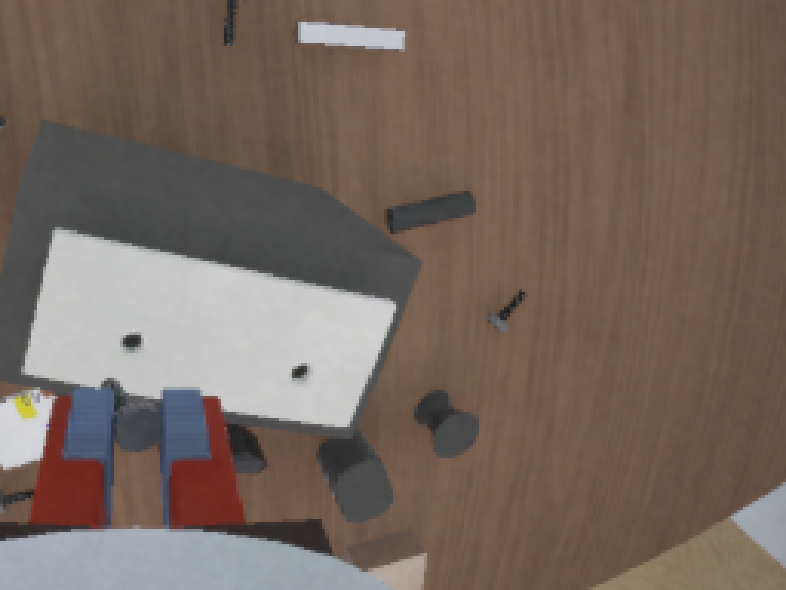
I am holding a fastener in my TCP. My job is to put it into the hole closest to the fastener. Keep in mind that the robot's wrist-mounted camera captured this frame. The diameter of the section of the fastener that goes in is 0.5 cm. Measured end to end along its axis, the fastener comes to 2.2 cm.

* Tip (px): (108, 386)
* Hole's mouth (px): (132, 345)
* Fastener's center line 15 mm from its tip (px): (129, 415)
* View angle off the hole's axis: 27°
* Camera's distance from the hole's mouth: 18.7 cm
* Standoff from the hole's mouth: 13 mm
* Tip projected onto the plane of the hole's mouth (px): (106, 362)

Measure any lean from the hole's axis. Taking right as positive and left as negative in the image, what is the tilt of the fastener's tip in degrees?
-16°

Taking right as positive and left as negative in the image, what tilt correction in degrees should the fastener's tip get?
16°

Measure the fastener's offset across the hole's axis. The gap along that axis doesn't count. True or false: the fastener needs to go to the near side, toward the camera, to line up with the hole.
True

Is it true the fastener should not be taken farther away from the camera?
Yes
